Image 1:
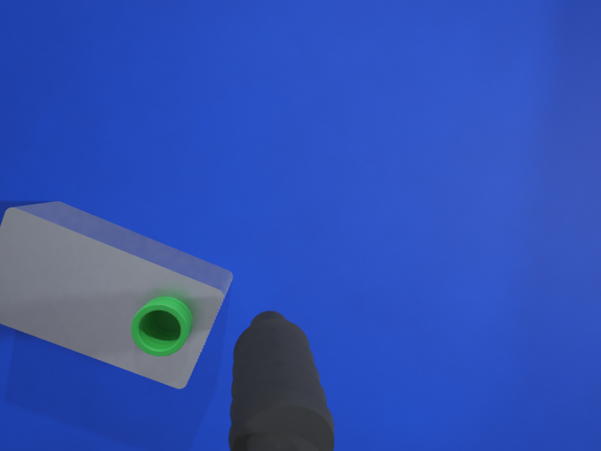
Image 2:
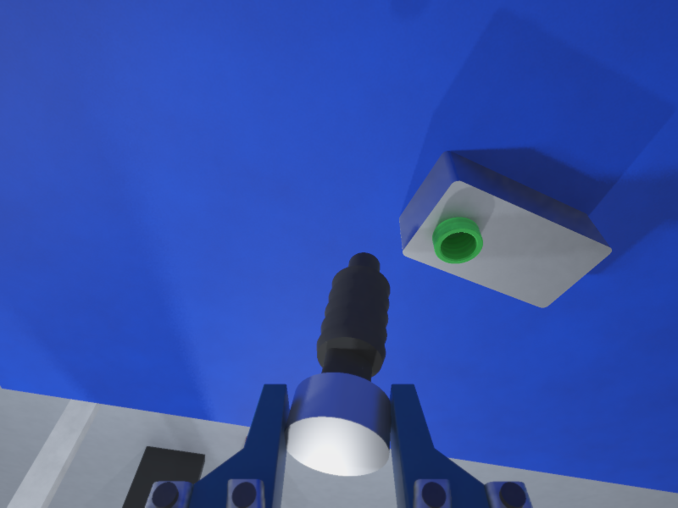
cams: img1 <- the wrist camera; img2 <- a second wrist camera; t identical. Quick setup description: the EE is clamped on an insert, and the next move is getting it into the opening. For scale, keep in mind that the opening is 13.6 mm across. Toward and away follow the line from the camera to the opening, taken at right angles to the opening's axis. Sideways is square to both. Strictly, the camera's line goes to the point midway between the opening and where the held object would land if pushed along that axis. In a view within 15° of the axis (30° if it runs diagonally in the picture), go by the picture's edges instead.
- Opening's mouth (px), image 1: (159, 330)
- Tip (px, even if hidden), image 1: (268, 327)
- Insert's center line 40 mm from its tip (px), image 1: (281, 426)
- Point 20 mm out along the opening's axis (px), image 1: (134, 363)
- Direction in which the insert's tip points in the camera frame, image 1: [-0.15, -0.22, 0.96]
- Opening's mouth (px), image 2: (458, 246)
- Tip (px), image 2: (364, 264)
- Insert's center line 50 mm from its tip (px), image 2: (347, 372)
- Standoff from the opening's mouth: 7.6 mm
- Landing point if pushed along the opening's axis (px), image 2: (364, 251)
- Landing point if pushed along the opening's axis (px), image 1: (269, 317)

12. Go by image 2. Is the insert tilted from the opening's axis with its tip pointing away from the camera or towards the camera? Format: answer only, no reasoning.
Away

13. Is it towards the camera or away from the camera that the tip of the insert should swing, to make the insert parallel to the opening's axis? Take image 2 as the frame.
Towards

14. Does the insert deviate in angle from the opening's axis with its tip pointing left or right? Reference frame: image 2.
Right

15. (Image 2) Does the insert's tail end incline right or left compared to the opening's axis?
Left

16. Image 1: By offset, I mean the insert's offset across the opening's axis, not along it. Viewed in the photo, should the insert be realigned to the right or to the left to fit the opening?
Left
